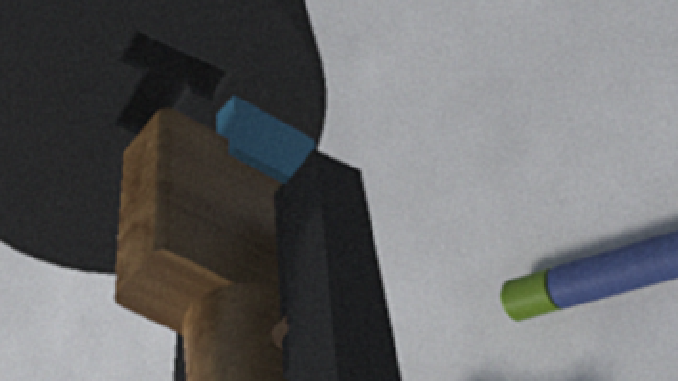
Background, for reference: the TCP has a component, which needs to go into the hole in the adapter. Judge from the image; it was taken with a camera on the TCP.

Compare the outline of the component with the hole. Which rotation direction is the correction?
Counterclockwise
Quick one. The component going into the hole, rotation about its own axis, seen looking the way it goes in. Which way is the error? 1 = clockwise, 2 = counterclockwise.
1
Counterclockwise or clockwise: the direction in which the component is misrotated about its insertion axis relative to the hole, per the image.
clockwise
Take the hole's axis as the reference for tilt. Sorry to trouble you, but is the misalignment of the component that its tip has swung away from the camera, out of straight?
No
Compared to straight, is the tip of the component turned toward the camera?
Yes
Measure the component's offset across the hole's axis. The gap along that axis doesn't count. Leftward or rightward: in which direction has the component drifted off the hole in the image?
Rightward
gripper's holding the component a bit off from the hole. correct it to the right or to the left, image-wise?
to the left
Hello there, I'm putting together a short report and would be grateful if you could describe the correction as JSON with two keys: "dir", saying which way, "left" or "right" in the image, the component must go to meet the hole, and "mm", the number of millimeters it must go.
{"dir": "left", "mm": 10}
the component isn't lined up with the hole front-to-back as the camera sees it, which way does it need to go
forward, toward the camera
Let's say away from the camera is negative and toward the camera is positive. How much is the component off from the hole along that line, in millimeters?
-5 mm
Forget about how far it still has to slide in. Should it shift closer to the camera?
Yes
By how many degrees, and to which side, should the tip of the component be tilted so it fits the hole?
5° to the left
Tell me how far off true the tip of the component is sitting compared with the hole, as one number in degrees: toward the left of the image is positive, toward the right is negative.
-5°
